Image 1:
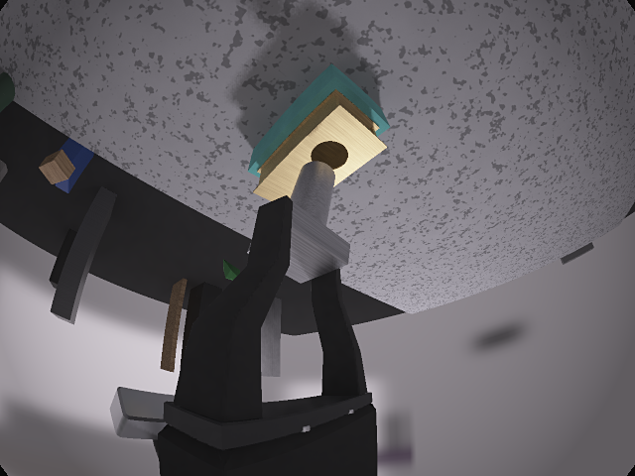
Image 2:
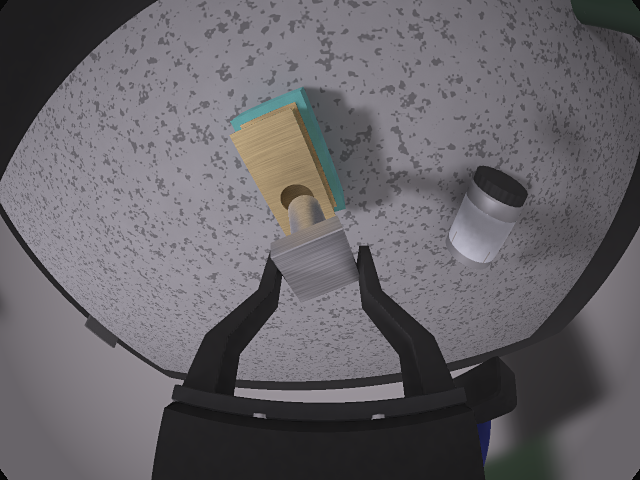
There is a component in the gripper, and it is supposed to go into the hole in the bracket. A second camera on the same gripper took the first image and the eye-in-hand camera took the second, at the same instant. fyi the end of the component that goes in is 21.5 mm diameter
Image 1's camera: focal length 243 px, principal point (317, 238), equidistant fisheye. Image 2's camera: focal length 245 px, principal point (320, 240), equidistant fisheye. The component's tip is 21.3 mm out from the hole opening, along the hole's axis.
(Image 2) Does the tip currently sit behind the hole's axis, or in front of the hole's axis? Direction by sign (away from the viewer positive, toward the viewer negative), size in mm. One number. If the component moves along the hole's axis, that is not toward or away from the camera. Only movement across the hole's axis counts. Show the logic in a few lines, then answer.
Image 2: tip at (304, 208), hole at (297, 199)
Image 1: tip at (318, 174), hole at (329, 156)
Let g be the gap along the axis, d the offset away from image 2's camera, and s the offset to the right in image 2
s ≈ 5.7 mm
In image 2 it looks 5.5 mm out along the axis: 0.54 g + 0.84 d - 0.02 s = 5.5
In image 1 it looks 10.1 mm out along the axis: 0.62 g - 0.18 d - 0.76 s = 10.1
Solving: g = 21.3 mm, d = -7.0 mm
Answer: -7.0
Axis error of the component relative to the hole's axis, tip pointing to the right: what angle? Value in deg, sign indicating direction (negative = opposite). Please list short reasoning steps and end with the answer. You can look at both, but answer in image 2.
Tip at (304, 208)
50 mm back along its center line: (315, 254)
If it were straight, that would be at (298, 265)
The difference has a component of 15.4 px to the right
At about 2.02 px/mm, that's 15.4 / 2.02 = 7.6 mm
Its tail end leans asin(7.6 / 50) = 9° that way, so its tip points to the left
Answer: -9
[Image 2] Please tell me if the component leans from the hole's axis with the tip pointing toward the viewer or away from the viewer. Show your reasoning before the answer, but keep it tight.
Tip at (304, 208)
50 mm back along its center line: (315, 254)
If it were straight, that would be at (298, 265)
The difference has a component of 10.6 px toward the viewer
At about 1.4 px/mm, that's 10.6 / 1.4 = 7.6 mm
Its tail end leans asin(7.6 / 50) = 9° that way, so its tip points away from the viewer
Answer: away
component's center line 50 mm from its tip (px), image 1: (300, 238)
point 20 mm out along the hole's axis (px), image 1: (331, 176)
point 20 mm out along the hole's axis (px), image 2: (294, 214)
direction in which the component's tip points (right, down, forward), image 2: [-0.17, -0.55, 0.82]
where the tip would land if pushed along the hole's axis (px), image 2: (305, 192)
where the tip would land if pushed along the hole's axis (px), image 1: (317, 152)
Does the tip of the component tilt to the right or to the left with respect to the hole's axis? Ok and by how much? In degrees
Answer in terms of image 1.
right, 11°
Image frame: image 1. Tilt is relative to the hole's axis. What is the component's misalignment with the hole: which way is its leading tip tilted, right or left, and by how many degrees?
Right, 11 degrees
